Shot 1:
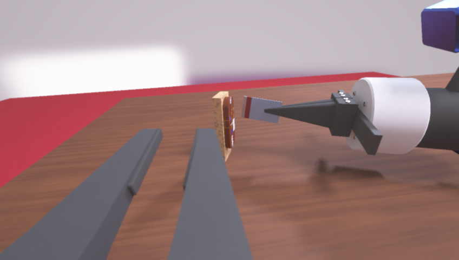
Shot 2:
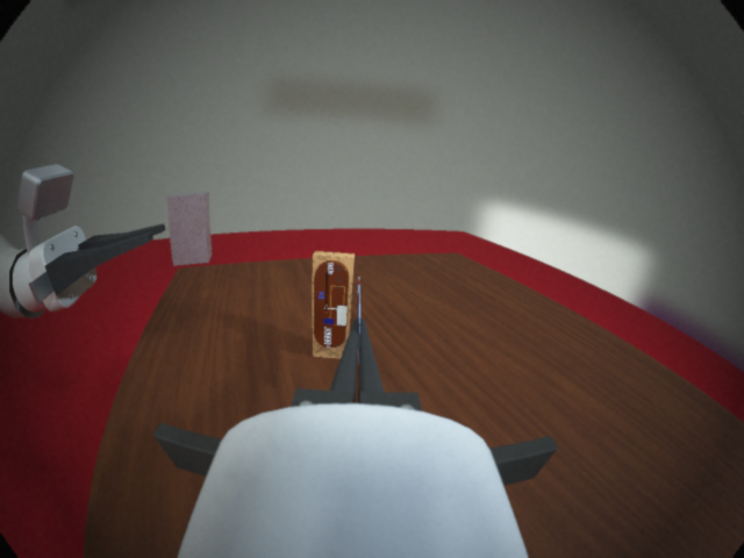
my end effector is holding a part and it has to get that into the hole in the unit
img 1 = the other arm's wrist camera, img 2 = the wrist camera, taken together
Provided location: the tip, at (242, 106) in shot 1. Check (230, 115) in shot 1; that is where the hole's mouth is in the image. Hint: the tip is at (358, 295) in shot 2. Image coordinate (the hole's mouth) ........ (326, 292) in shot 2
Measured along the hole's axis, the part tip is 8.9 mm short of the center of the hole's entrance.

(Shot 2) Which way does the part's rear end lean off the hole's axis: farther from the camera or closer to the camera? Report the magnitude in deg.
7.5° farther
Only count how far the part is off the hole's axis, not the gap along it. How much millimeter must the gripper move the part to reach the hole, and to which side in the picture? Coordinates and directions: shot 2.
20.6 mm to the left
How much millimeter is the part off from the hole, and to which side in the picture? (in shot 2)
20.6 mm to the right
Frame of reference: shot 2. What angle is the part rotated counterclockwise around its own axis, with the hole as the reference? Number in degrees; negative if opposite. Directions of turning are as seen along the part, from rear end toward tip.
2.0
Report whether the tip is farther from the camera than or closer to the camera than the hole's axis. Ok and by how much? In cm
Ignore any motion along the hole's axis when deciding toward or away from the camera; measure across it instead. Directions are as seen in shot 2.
0.61 cm closer
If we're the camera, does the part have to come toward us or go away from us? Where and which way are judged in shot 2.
away from us
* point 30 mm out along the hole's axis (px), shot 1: (256, 116)
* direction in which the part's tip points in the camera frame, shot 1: [-0.97, -0.18, 0.17]
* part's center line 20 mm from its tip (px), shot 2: (358, 314)
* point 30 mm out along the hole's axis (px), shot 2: (319, 314)
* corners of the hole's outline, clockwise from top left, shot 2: (325, 272), (328, 272), (327, 312), (324, 311)
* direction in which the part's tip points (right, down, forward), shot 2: [-0.06, -0.51, 0.86]
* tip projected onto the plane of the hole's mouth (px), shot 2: (358, 290)
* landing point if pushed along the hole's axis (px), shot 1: (235, 106)
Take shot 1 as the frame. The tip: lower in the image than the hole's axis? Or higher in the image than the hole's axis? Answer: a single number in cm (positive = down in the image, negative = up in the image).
-1.07
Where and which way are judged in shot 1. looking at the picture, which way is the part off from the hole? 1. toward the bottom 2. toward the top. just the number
2
